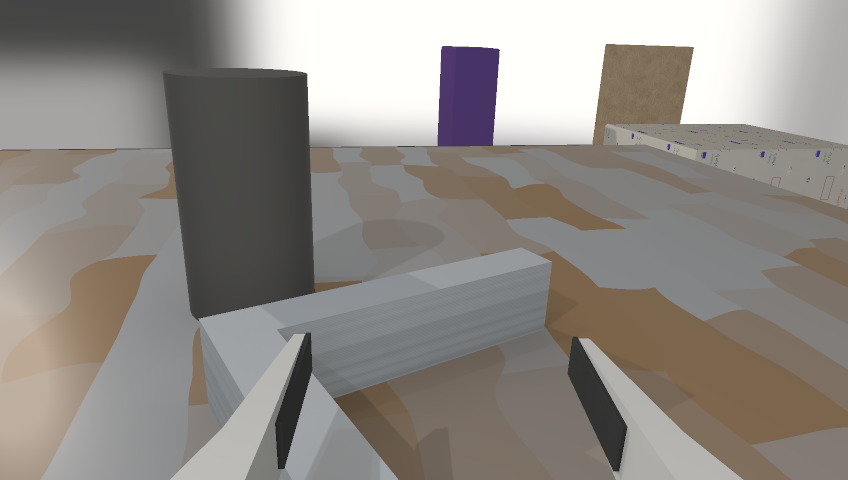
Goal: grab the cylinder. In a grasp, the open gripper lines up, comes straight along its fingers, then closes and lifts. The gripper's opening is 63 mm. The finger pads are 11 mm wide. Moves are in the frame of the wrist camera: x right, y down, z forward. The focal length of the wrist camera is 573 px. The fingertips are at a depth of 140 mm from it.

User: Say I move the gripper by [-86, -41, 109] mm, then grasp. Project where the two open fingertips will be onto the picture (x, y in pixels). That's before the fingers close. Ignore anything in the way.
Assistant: [161, 208] and [308, 211]

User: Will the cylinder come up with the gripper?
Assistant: No.

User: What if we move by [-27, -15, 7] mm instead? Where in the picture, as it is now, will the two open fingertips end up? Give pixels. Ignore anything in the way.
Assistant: [211, 288] and [459, 293]

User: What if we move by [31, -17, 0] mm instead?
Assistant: [441, 282] and [697, 287]

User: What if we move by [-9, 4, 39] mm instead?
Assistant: [306, 339] and [509, 342]

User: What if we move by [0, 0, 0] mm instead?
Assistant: [311, 351] and [570, 355]

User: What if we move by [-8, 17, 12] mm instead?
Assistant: [292, 405] and [529, 408]

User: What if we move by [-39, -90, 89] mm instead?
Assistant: [257, 80] and [415, 85]

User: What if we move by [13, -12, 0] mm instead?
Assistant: [365, 301] and [622, 305]
